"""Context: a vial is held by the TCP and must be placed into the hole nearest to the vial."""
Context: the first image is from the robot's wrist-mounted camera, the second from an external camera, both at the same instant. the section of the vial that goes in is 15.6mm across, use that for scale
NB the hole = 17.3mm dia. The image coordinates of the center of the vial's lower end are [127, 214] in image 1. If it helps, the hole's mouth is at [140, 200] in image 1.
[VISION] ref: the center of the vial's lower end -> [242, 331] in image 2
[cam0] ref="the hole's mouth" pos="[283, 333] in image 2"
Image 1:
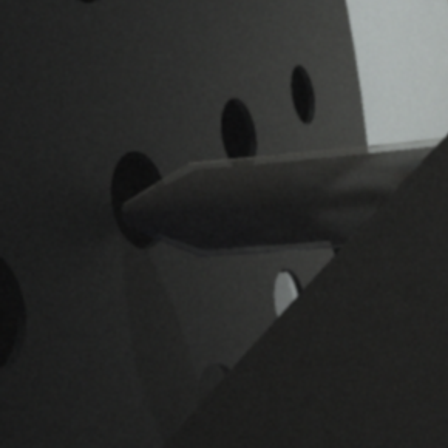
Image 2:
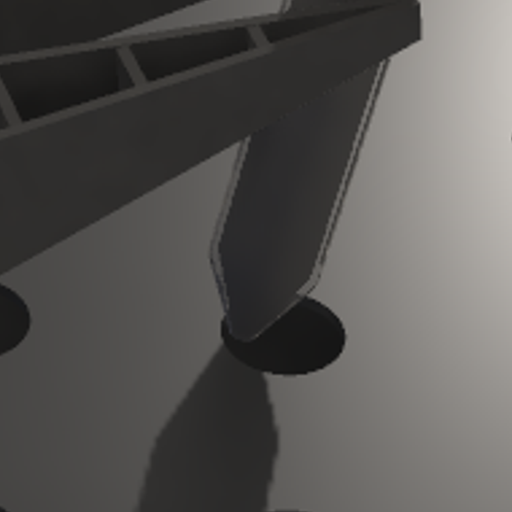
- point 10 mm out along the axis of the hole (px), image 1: [184, 195]
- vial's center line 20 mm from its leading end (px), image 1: [229, 207]
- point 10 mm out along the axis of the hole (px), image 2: [288, 277]
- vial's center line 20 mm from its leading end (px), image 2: [274, 229]
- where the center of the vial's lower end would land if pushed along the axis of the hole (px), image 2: [242, 333]
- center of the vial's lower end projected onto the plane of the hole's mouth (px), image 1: [125, 214]

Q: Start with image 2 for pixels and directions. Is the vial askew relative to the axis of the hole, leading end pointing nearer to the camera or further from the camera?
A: further

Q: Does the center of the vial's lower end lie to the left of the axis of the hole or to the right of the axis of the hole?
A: left

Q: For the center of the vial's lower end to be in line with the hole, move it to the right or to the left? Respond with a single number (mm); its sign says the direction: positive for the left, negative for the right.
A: -5.5

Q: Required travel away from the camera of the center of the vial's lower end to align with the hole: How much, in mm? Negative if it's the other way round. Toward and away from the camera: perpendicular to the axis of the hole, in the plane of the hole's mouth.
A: +1.1

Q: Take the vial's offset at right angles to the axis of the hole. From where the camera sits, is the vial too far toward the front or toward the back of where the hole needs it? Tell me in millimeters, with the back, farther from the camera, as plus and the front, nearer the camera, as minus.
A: -1.1 mm

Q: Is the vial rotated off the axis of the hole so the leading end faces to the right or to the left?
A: left

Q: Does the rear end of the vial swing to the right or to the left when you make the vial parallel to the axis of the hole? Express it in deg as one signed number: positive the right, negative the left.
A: -8
